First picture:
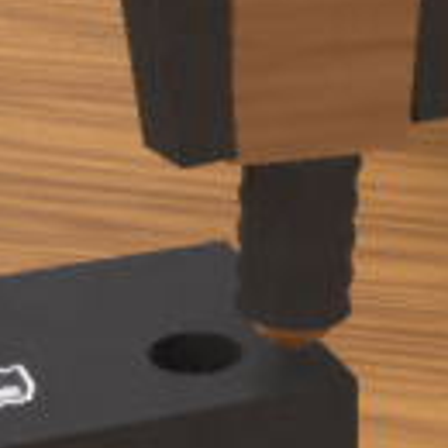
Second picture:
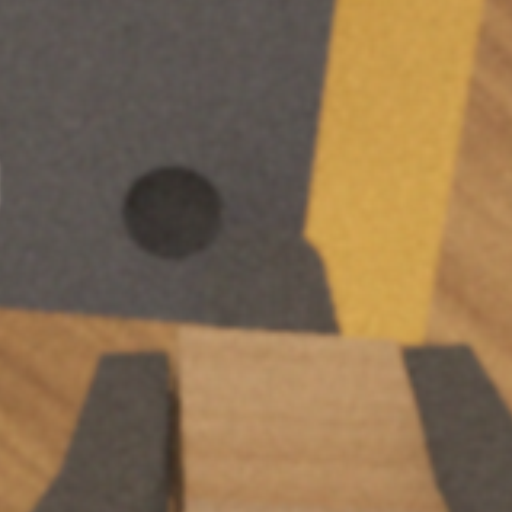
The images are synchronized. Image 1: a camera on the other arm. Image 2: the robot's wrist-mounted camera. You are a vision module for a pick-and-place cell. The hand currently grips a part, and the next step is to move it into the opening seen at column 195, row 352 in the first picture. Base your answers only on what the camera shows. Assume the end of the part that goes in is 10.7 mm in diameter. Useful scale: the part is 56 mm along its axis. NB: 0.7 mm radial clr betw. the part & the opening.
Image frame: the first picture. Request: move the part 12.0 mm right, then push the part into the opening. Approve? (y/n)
No. That move goes the wrong way. Swing the part's tail end 3° left and 2° away from the camera, pivoting on its tip. Move the part 12.0 mm left. Then slide it straight in.
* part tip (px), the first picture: (291, 342)
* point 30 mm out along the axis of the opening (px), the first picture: (185, 122)
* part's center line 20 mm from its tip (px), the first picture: (298, 194)
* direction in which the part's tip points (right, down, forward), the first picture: [-0.11, 0.80, 0.60]
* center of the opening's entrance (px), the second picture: (172, 213)
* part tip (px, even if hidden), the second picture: (262, 261)
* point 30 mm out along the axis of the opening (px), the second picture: (167, 325)
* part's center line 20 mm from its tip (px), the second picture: (275, 345)
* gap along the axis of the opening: 1.5 mm
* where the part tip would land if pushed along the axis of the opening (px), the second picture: (262, 256)
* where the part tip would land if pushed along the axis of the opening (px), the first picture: (291, 352)

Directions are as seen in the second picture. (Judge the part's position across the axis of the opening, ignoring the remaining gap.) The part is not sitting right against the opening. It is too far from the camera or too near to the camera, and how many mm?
Too far from the camera, by 5.8 mm.

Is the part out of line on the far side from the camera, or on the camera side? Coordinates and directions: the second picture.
On the far side from the camera, 5.8 mm.
